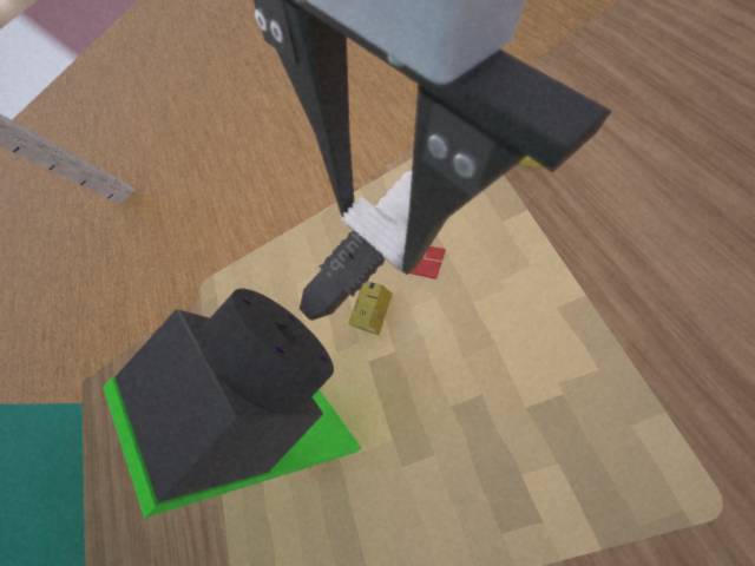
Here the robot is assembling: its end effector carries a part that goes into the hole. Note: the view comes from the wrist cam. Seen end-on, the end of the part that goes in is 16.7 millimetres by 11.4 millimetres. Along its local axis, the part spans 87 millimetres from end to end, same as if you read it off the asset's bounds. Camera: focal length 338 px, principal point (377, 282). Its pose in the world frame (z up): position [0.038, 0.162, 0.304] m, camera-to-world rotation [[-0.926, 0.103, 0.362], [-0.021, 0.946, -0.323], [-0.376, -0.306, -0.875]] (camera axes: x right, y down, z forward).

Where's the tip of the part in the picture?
(305, 314)
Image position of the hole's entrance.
(288, 334)
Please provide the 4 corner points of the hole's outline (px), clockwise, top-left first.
(273, 321), (286, 325), (303, 347), (289, 344)
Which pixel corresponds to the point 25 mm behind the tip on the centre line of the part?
(339, 277)
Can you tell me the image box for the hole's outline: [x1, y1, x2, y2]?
[273, 321, 303, 347]
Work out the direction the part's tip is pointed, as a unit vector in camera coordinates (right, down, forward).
[-0.67, 0.74, -0.02]
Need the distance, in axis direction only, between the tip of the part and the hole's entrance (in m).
0.0153
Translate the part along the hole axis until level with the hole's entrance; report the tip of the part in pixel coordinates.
(285, 337)
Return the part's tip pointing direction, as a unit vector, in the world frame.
[0.69, 0.72, 0.04]
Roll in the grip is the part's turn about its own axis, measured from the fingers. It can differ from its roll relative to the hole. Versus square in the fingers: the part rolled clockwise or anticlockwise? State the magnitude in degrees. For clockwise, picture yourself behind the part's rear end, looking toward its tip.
0°
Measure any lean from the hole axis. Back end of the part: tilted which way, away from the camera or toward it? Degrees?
Away from the camera, 3°
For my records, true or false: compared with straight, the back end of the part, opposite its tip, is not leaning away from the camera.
False
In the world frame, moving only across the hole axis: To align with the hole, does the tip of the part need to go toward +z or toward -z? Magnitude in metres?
0.0052 m -z
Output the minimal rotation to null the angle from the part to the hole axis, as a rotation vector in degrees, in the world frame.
[-2, 2, -2]
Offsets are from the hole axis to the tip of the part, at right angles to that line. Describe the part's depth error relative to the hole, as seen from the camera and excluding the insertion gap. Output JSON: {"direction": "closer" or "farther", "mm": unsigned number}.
{"direction": "closer", "mm": 6.2}
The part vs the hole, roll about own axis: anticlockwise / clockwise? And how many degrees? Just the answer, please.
11° anticlockwise
